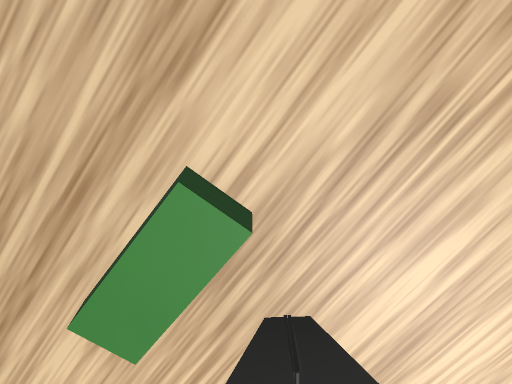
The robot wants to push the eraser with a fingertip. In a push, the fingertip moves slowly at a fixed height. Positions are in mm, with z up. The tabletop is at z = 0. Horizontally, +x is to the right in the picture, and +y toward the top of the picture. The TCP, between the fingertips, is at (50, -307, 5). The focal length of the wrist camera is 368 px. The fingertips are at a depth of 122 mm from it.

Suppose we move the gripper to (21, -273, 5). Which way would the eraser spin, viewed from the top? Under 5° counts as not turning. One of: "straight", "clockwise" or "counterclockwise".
counterclockwise

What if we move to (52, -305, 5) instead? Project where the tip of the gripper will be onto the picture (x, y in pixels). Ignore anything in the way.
(293, 332)
